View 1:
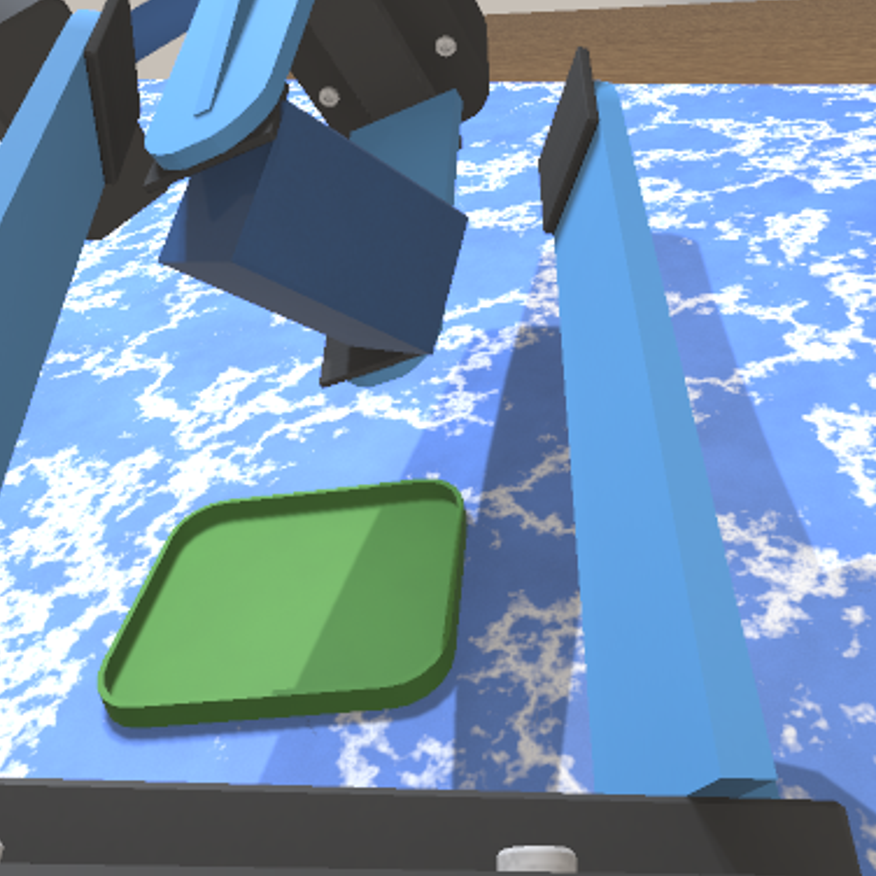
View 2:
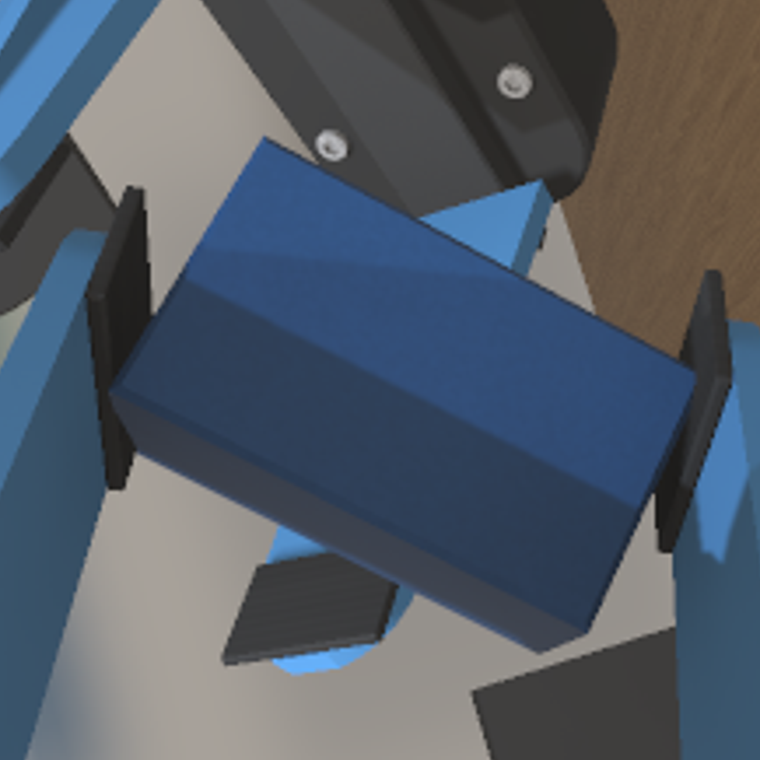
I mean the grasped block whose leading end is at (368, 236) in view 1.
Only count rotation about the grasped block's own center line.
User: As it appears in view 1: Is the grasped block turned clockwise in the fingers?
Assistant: no

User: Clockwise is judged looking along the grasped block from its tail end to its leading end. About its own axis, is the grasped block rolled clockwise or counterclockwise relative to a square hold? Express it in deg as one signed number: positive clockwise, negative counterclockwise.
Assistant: 20
